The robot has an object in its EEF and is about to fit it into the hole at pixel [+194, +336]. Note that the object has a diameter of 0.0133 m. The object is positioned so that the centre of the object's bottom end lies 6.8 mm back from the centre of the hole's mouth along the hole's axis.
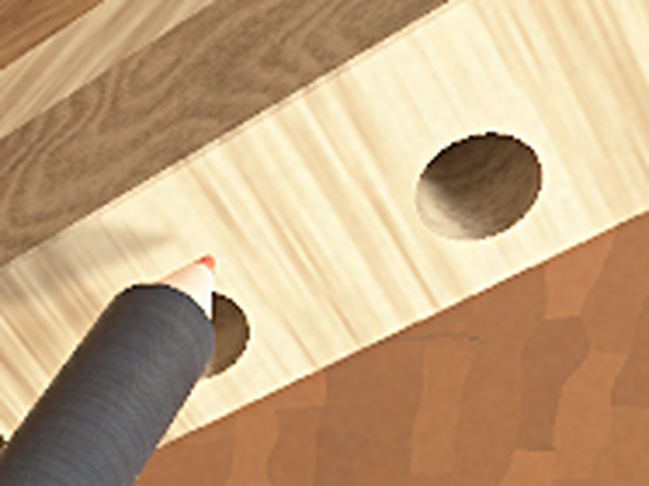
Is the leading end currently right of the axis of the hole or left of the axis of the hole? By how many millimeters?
right, 2 mm

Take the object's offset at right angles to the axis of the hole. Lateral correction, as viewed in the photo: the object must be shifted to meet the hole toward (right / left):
Left

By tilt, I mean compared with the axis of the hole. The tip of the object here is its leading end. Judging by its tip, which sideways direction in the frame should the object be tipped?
Left

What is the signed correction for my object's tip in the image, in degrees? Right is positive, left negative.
-19.1°

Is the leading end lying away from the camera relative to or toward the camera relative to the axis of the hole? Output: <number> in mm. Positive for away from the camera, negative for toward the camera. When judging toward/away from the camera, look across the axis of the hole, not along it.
-15

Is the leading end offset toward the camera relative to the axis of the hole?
yes
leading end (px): (209, 259)
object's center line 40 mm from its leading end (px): (85, 441)
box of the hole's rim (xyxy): [140, 289, 249, 380]
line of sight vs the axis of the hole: 33.2 degrees
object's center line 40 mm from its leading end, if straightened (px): (215, 463)
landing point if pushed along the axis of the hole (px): (208, 231)
